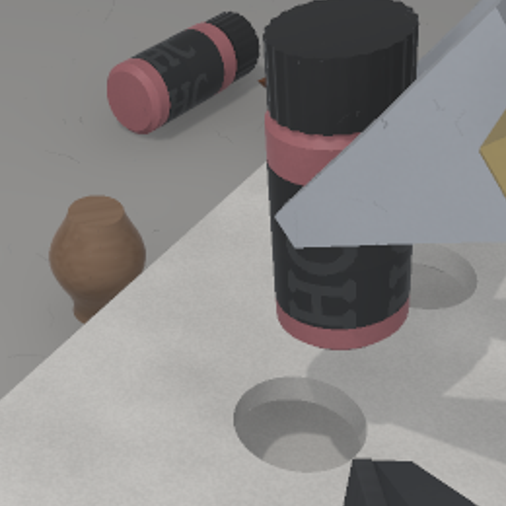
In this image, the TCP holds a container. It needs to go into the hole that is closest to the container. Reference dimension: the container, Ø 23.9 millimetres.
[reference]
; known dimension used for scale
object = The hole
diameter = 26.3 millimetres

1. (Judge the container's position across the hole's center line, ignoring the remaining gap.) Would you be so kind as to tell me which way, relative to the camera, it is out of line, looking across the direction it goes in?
Away from the camera
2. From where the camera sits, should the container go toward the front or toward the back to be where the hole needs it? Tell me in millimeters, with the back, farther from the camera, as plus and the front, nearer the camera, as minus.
-8 mm
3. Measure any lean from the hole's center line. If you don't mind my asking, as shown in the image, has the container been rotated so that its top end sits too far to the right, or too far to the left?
Its top end sits 9° too far to the left.
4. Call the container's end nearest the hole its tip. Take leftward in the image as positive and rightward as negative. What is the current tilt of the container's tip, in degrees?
-9°
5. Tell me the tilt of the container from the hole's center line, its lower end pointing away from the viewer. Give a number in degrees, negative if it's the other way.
-1
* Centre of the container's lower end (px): (341, 316)
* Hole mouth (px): (299, 422)
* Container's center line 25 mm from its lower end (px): (340, 200)
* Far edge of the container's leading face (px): (347, 284)
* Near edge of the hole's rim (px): (290, 470)
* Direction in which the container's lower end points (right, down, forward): [0.16, 0.73, 0.66]
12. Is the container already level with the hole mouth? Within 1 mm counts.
No
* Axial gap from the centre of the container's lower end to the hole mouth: 22 mm
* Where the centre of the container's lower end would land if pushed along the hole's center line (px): (325, 399)
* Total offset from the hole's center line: 9 mm
